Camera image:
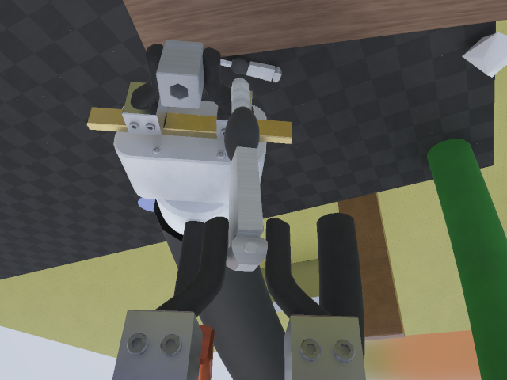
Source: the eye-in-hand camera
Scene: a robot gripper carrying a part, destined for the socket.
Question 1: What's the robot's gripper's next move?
Swing the part's back end 6° left and 7° towards the camera, pivoting on its tip. Twist it 9° counterclockwise, as seen from its back end. Move the part 2.37 cm left and 1.18 cm away from the camera. Then slide it straight in.

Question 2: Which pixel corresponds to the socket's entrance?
(178,91)

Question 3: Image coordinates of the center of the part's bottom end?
(239,82)

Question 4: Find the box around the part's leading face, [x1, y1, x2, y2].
[233, 77, 246, 86]

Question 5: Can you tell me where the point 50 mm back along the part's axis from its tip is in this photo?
(243,193)

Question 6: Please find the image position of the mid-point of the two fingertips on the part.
(247,223)

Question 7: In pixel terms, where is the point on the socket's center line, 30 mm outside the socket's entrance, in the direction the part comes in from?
(167,145)

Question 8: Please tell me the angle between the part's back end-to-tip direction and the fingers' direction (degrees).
9°

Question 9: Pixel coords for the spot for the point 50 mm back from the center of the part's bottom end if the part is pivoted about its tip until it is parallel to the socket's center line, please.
(232,183)

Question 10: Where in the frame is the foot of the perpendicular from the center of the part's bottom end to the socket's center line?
(178,93)

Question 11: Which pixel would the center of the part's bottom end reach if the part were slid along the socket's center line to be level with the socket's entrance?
(239,80)
